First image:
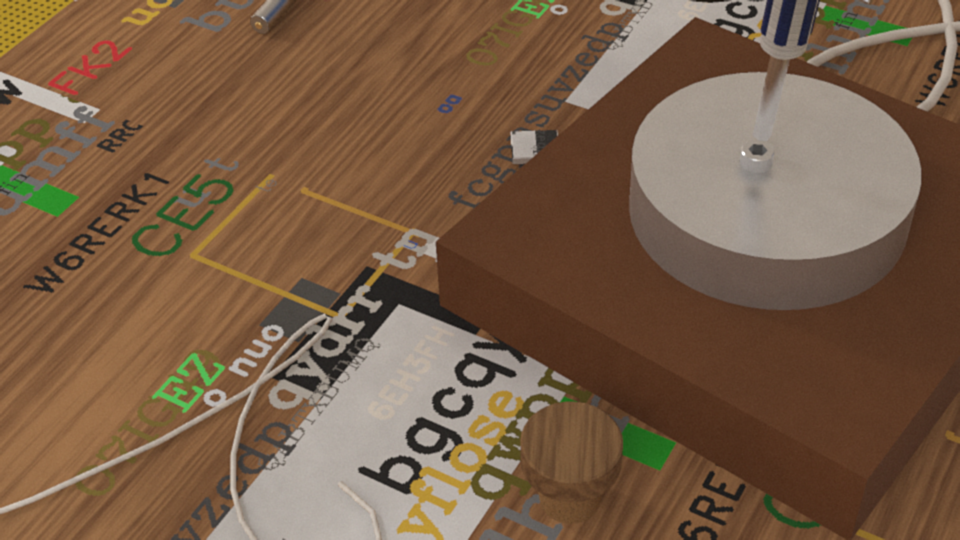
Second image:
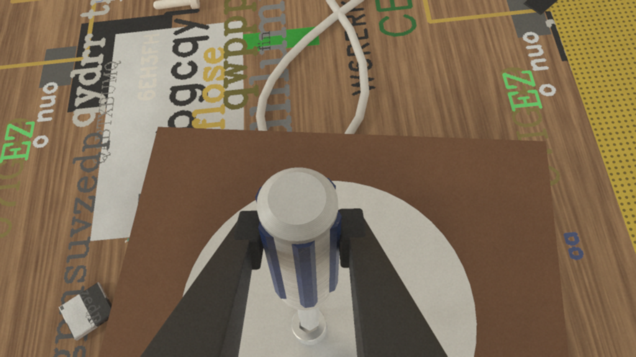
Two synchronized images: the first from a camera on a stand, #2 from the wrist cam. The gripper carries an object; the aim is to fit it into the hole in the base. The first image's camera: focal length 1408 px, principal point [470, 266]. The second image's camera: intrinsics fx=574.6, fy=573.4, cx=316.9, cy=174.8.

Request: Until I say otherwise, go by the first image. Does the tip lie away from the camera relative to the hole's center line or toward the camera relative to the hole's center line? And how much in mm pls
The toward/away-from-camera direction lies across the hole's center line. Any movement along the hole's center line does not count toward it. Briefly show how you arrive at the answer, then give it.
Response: The first image: tip at [761, 136], hole at [757, 149]
The second image: tip at [309, 320], hole at [308, 323]
Let g be the gap along the axis, d the offset away from the first image's camera, and s the offset to the right in the first image
s ≈ 0.8 mm
In the first image it looks 6.5 mm out along the axis: 0.77 g + 0.64 d = 6.5
In the second image it looks 0.8 mm out along the axis: 0.24 g + 0.97 d - 0.01 s = 0.8
Solving: g = 9.8 mm, d = -1.6 mm
Answer: Toward, 1.6 mm
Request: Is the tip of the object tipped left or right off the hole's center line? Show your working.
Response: Tip at [761, 136]
50 mm back along its center line: [781, 51]
If it were straight, that would be at [774, 50]
The difference has a component of 7.2 px right
At about 2.28 px/mm, that's 7.2 / 2.28 = 3.2 mm
Its tail end leans asin(3.2 / 50) = 4° that way, so its tip points left
Answer: Left
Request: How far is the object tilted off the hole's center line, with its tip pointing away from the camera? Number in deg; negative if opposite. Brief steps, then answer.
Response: Tip at [761, 136]
50 mm back along its center line: [781, 51]
If it were straight, that would be at [774, 50]
The difference has a component of 0.5 px toward the camera
At about 1.34 px/mm, that's 0.5 / 1.34 = 0.4 mm
Its tail end leans asin(0.4 / 50) = 0° that way
Answer: 0
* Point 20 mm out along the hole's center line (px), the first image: [762, 117]
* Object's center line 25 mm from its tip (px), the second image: [308, 304]
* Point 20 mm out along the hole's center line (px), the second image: [304, 312]
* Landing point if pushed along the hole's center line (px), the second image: [311, 326]
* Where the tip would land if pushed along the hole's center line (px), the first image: [759, 152]
